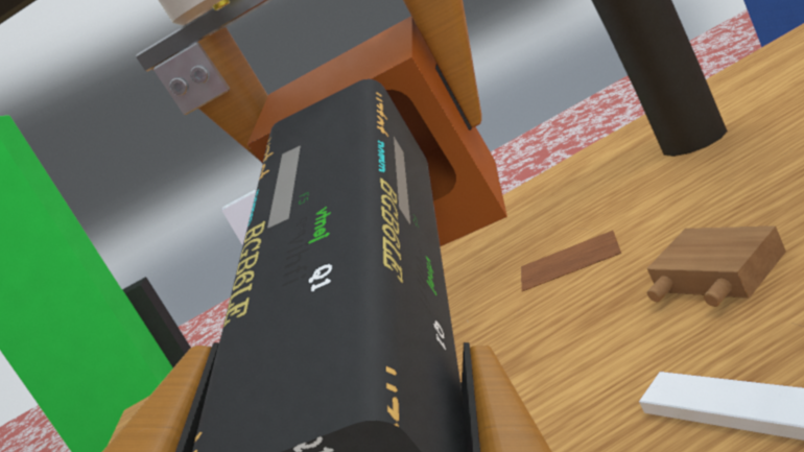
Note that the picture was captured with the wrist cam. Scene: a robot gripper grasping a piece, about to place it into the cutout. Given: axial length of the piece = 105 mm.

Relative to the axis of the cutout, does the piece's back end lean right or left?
Right

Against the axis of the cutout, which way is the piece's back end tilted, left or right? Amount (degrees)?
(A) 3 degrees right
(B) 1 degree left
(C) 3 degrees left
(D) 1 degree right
A

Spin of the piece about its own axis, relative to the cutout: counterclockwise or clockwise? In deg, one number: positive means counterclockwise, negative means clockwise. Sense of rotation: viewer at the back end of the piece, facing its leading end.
-2

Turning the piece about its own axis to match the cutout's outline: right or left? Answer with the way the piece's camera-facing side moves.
Left

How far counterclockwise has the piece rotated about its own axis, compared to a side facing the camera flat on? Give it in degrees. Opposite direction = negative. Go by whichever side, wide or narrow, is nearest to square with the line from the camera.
31

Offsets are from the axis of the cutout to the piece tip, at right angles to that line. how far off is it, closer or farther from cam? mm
closer, 7.3 mm

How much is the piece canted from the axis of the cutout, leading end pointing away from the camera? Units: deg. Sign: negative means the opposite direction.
-1

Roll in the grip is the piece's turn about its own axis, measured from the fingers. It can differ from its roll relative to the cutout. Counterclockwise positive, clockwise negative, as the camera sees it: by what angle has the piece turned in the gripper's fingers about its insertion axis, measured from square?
27°

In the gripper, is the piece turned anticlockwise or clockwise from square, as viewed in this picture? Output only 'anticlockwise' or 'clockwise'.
anticlockwise
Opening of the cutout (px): [374, 165]
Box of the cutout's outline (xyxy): [280, 80, 464, 238]
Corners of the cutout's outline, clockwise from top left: [280, 142], [399, 80], [464, 186], [353, 238]
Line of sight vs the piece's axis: 30 degrees
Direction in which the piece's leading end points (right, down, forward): [-0.06, -0.53, 0.84]
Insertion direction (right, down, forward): [0.00, -0.52, 0.86]
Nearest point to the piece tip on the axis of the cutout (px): [373, 176]
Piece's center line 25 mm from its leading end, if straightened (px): [342, 200]
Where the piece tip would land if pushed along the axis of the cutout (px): [352, 140]
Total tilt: 4 degrees
